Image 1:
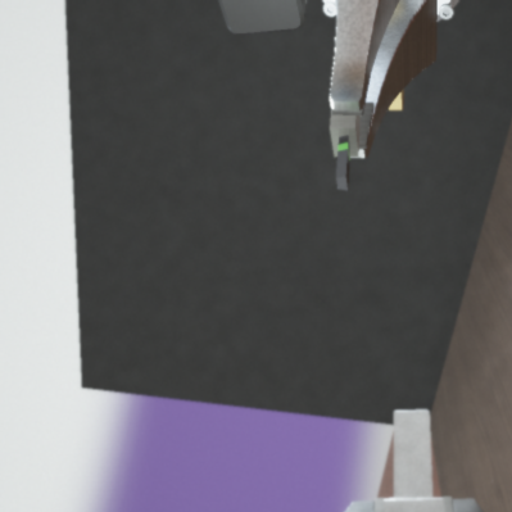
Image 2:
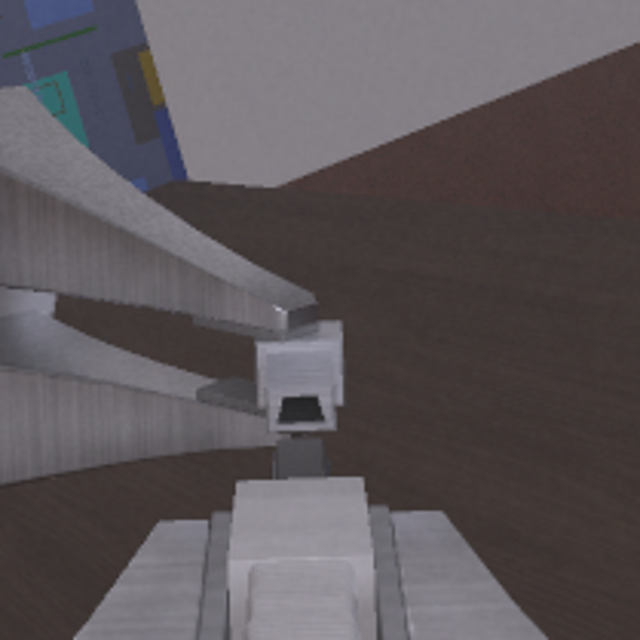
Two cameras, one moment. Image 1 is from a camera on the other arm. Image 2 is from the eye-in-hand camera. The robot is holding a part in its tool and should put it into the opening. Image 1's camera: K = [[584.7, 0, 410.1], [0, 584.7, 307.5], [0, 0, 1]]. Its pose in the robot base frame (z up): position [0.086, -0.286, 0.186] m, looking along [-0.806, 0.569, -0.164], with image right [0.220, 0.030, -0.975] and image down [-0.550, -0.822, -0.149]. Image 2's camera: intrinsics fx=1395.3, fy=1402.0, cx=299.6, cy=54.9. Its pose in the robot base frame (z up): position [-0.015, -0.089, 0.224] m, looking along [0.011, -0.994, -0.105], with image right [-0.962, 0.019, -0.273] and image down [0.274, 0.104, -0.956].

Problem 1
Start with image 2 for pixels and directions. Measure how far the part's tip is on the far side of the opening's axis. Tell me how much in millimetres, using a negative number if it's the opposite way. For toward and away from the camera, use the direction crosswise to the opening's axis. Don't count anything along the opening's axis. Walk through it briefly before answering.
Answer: Image 2: tip at [300, 452], opening at [300, 409]
Image 1: tip at [341, 183], opening at [411, 419]
Let g be the gap along the axis, d the offset away from image 2's camera, and s the offset to the right in image 2
s ≈ -0.1 mm
In image 2 it looks 3.1 mm out along the axis: 0.3 g + 0.95 d = 3.1
In image 1 it looks 51.2 mm out along the axis: 0.92 g + 0.01 d - 0.39 s = 51.2
Solving: g = 55.8 mm, d = -14.3 mm
Answer: -14.3
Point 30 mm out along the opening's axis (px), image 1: [409, 275]
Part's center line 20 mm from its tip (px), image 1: [345, 124]
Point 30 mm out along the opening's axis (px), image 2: [302, 508]
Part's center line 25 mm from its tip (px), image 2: [302, 599]
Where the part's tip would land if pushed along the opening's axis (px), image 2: [297, 287]
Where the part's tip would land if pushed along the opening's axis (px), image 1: [325, 422]

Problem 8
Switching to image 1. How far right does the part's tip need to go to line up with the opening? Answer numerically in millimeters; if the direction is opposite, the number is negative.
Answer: 14.2

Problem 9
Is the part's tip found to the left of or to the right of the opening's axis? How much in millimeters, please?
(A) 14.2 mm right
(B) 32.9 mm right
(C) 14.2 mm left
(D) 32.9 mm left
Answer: C

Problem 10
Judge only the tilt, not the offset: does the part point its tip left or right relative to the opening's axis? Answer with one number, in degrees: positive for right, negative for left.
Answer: 0

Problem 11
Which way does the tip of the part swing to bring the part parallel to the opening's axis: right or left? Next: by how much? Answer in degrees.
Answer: 0 deg

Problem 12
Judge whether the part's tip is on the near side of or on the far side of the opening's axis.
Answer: Far side

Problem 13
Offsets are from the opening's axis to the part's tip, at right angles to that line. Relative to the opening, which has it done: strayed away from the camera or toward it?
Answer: away

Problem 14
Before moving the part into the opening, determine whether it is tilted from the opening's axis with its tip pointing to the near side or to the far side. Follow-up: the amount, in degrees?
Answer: 0 deg
